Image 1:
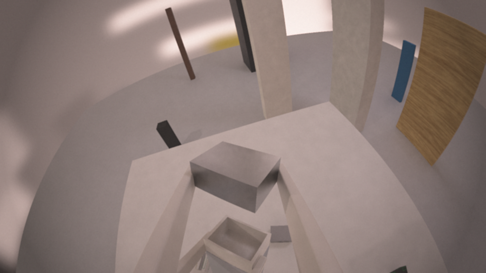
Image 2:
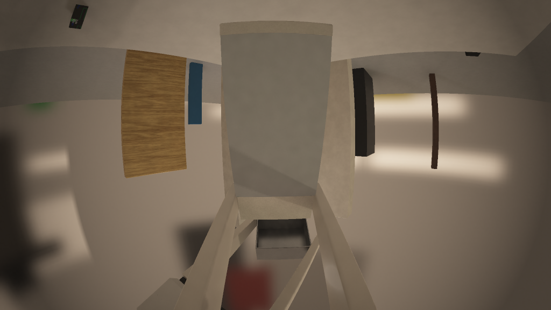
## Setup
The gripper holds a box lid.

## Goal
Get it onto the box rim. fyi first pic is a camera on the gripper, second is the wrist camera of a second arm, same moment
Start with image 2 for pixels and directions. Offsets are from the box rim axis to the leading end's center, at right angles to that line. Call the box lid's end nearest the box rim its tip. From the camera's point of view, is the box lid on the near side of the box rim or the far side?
The far side.

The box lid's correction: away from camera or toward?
Toward the camera.

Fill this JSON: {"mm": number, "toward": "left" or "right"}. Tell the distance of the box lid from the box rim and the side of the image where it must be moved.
{"mm": 8, "toward": "left"}
